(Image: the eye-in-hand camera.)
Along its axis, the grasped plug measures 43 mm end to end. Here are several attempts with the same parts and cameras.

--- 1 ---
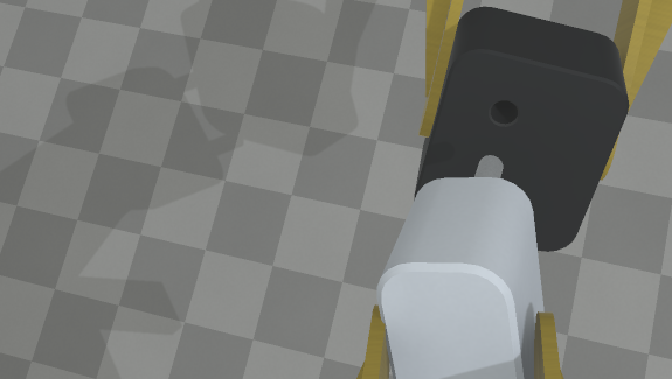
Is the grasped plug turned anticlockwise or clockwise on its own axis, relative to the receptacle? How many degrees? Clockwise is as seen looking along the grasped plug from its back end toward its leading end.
22 degrees anticlockwise
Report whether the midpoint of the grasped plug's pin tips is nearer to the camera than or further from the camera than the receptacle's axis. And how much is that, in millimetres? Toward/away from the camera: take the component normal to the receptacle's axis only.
4.6 mm further
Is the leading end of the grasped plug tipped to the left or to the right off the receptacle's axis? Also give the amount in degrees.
7 degrees right
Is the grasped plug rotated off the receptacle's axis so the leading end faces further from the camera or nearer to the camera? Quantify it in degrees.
5 degrees further
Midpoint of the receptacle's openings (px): (490, 153)

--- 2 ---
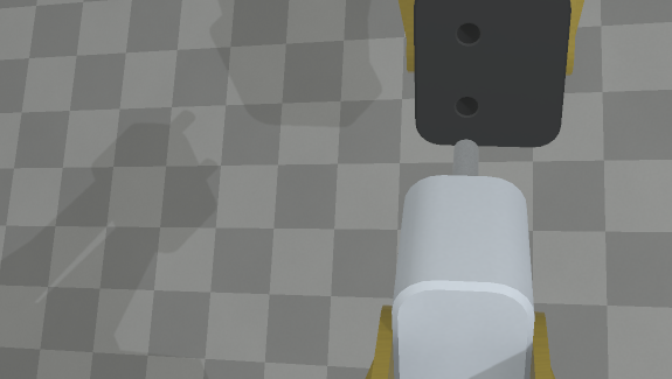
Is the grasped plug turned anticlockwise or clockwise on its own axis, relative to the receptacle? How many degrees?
0 degrees
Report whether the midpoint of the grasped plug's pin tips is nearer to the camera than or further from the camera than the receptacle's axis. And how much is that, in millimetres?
0.0 mm
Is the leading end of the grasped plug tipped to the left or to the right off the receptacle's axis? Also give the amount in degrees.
0 degrees
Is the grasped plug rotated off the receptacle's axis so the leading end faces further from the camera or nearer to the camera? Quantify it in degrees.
0 degrees
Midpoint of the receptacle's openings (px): (467, 71)

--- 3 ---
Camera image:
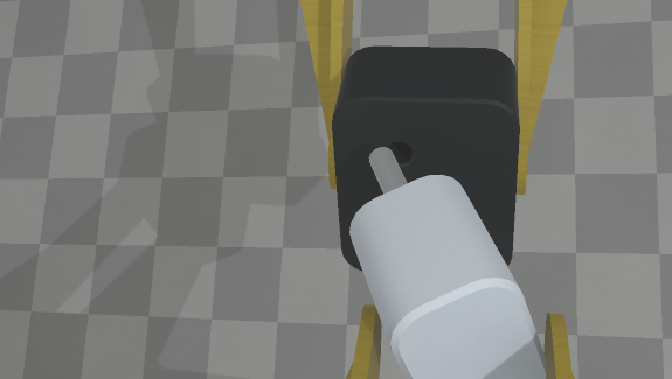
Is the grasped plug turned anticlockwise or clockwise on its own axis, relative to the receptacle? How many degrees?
17 degrees anticlockwise
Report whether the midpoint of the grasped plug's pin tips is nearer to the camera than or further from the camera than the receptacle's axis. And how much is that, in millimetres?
3.7 mm nearer
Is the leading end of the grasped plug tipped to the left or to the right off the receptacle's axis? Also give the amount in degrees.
21 degrees left
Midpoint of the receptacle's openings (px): (399, 195)
